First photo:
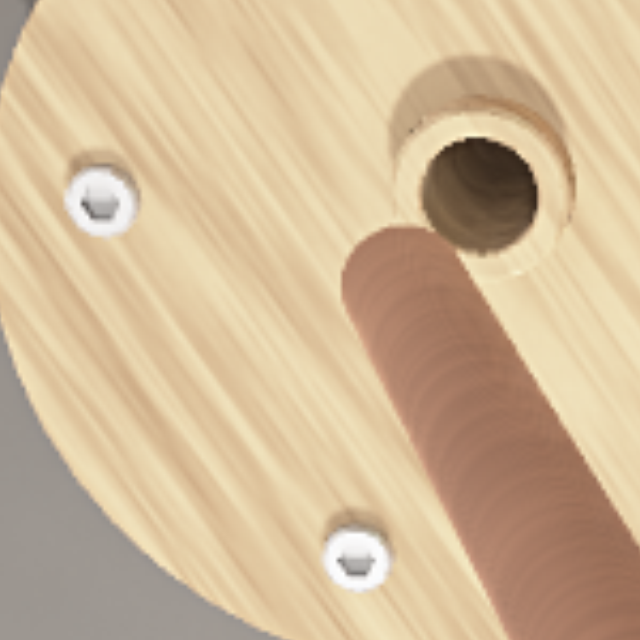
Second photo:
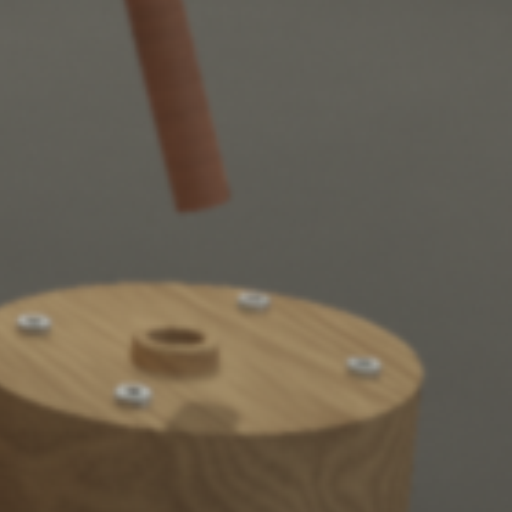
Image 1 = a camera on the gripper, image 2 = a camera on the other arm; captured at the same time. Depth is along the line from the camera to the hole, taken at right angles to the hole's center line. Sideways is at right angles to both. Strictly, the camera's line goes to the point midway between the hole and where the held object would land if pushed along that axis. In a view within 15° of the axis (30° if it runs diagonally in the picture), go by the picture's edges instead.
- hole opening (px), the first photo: (479, 196)
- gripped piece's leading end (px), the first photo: (402, 284)
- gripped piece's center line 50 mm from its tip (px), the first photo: (581, 603)
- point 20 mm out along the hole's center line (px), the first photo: (430, 279)
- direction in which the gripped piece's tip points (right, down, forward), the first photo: [-0.32, -0.34, 0.89]
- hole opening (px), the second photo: (176, 336)
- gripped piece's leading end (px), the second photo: (203, 204)
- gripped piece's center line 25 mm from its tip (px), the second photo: (157, 18)
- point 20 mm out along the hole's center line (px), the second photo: (189, 187)
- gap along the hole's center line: 17.7 mm
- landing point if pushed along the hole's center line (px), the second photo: (192, 335)
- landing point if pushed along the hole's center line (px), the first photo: (447, 210)
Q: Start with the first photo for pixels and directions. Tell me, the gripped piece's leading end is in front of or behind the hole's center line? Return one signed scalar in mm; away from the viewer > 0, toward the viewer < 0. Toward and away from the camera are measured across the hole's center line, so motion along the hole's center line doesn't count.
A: +1.9
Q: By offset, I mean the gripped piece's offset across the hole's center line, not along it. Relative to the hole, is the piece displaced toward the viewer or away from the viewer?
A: Away from the viewer
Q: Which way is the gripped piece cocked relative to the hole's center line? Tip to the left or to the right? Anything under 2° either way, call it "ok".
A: left
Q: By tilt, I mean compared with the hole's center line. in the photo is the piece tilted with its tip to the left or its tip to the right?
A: left
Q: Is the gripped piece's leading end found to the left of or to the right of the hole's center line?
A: left
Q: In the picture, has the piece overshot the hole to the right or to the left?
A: It has overshot to the left.
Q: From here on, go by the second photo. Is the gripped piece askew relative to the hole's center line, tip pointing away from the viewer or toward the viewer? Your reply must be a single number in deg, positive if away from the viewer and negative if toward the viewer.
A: -3
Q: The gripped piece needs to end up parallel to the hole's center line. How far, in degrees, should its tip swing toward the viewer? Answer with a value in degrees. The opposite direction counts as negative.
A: -3
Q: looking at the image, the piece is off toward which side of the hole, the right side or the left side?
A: the right side
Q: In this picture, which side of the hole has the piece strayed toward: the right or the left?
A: It has strayed toward the right.
